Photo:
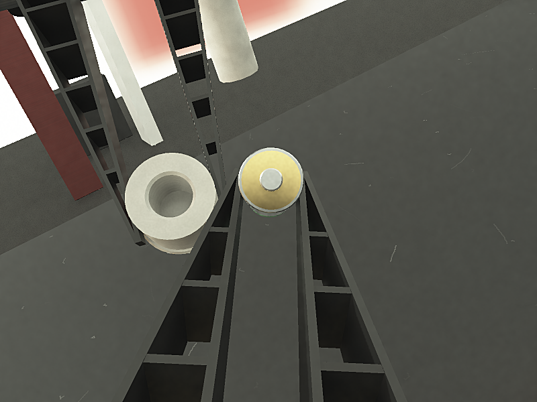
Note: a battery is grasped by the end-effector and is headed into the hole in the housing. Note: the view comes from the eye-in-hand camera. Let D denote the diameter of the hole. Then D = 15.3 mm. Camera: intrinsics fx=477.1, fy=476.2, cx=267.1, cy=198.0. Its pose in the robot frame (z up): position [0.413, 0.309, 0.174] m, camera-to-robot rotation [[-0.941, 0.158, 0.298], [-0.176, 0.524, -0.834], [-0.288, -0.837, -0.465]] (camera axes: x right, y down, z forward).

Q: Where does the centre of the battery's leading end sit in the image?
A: (269,195)
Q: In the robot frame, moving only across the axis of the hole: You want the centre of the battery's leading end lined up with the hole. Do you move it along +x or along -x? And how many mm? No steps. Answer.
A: +x, 31 mm
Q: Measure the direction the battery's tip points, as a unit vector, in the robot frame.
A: [0.31, -0.80, -0.51]
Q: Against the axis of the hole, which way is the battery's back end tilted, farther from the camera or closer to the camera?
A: closer
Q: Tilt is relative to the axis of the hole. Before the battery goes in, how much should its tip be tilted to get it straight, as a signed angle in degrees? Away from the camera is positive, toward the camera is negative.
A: -11°
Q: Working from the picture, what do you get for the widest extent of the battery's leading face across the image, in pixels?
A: 44 px
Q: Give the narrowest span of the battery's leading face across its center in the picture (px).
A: 44 px
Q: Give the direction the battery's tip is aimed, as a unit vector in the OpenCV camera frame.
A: [0.00, 0.06, 1.00]
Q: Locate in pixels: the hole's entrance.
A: (170,195)
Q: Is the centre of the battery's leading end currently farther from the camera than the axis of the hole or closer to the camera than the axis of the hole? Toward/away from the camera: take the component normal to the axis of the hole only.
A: closer
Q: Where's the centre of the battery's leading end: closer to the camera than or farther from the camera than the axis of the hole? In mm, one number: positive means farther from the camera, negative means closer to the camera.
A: -12
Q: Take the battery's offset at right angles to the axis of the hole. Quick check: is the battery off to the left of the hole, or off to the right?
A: It's off to the right.
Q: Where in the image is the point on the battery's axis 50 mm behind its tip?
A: (271,180)
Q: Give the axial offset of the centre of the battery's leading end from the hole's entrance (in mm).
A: 11 mm
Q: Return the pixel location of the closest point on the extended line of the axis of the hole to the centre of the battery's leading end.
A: (164,186)
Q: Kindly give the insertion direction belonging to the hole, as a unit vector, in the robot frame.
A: [0.36, -0.67, -0.65]
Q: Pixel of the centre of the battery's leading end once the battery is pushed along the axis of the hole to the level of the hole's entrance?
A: (268,203)
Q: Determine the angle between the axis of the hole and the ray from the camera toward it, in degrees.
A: 18°
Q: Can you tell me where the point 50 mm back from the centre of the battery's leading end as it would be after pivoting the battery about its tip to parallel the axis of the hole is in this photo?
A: (277,135)
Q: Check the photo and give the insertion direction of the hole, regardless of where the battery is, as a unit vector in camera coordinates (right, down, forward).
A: [-0.03, 0.26, 0.97]
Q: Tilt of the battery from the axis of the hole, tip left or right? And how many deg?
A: right, 5°
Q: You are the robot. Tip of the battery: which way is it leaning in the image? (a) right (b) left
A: a
